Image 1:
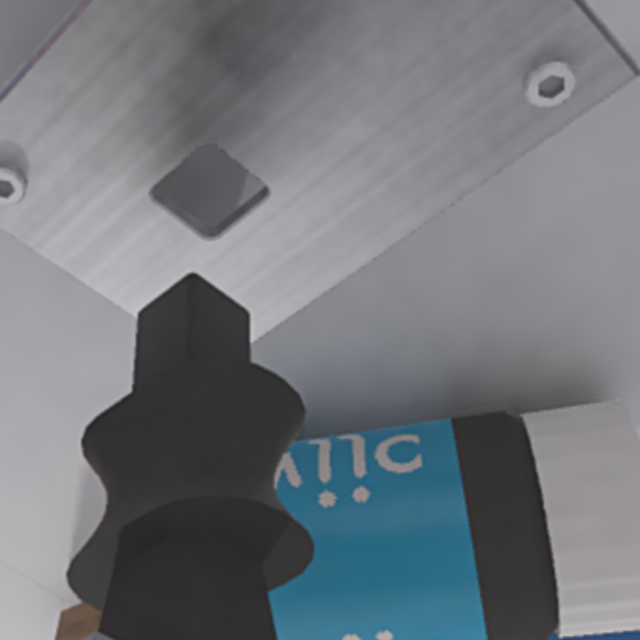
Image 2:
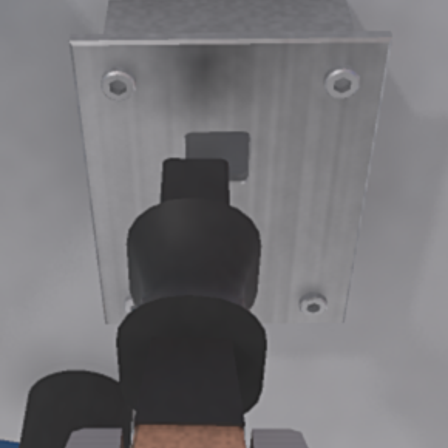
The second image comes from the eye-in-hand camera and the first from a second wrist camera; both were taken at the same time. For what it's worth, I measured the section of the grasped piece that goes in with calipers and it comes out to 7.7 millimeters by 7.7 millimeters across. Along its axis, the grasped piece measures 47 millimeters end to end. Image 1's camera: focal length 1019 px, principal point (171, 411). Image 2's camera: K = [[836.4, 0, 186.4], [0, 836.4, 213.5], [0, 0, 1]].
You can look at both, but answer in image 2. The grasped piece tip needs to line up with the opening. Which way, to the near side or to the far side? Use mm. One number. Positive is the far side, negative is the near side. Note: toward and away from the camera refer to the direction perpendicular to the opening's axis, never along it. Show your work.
Image 2: tip at (195, 182), opening at (217, 158)
Image 1: tip at (193, 311), opening at (209, 193)
Let g be the gap along the axis, d the offset away from image 2's camera, and s the offset to the right in image 2
s ≈ -2.8 mm
In image 2 it looks 2.7 mm out along the axis: 0.63 g + 0.78 d + 0.02 s = 2.7
In image 1 it looks 10.6 mm out along the axis: 0.61 g - 0.59 d - 0.52 s = 10.6
Solving: g = 10.3 mm, d = -4.8 mm
Final answer: 4.8

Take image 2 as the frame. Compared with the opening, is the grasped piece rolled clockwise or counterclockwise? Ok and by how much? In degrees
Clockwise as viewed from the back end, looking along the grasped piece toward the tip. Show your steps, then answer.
Across its tip, its midline runs from (163, 181) to (228, 182)
Matched to the opening, that would run from (163, 182) to (228, 182)
So it's rolled about 1° clockwise
Final answer: Clockwise, 1°

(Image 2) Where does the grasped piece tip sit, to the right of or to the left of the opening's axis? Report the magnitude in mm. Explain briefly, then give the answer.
Tip at (195, 182), opening at (217, 158)
Gap along the axis ≈ 10.3 mm
Pushed straight in, it lands at (195, 130)
Its miss has a component of 21.2 px left
Scale that way ≈ 7.71 px/mm
Offset = 21.2 / 7.71 = 2.7 mm
Final answer: Left, 2.7 mm
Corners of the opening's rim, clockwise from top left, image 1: (146, 194), (207, 140), (272, 193), (210, 242)
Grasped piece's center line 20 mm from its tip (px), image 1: (189, 490)
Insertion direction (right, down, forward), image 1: [0.04, -0.76, 0.64]
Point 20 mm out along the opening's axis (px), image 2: (220, 268)
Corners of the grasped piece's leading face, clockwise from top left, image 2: (162, 156), (229, 157), (227, 207), (163, 206)
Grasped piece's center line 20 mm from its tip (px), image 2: (192, 310)
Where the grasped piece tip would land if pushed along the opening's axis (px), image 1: (196, 238)
